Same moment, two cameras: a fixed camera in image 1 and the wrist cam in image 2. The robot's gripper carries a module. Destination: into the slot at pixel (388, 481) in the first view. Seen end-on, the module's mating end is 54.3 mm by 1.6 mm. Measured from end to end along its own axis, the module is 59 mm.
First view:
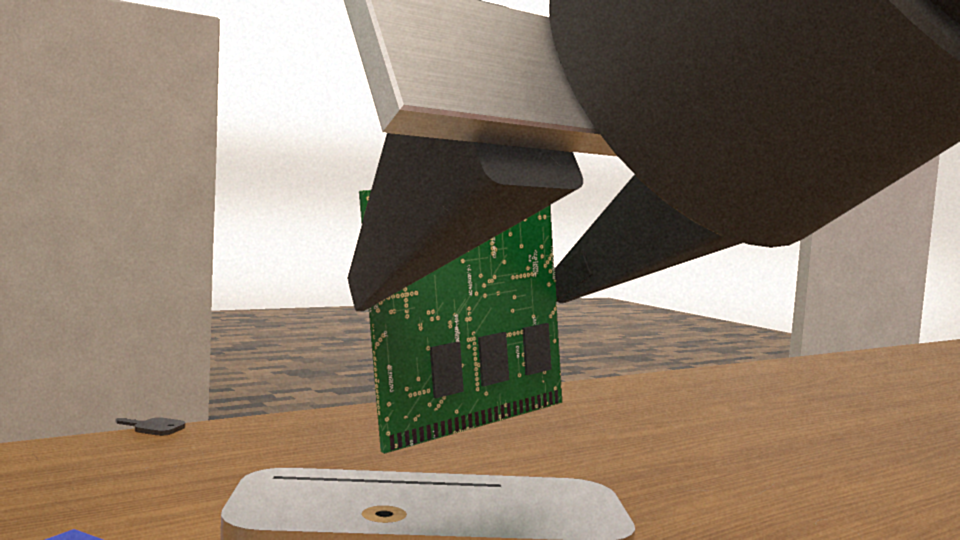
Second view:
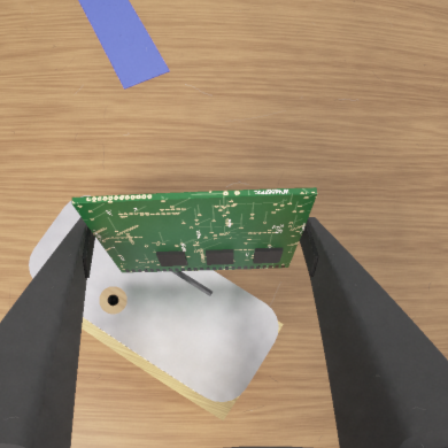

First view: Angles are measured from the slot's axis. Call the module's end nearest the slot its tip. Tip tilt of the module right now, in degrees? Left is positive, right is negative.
-7°

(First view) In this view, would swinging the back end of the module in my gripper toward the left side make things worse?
Yes

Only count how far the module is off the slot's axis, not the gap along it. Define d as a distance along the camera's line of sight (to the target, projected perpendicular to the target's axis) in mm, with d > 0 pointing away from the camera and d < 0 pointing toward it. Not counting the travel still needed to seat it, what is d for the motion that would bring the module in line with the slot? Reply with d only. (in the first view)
-4

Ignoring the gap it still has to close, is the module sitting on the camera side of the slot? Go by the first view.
No

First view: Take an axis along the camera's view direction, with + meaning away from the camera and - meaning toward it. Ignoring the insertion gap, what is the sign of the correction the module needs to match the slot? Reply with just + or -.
-

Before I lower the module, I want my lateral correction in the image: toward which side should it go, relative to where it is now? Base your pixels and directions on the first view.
The left.

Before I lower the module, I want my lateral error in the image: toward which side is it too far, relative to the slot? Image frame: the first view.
The right.

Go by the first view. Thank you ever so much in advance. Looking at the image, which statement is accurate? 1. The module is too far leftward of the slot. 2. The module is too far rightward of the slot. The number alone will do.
2
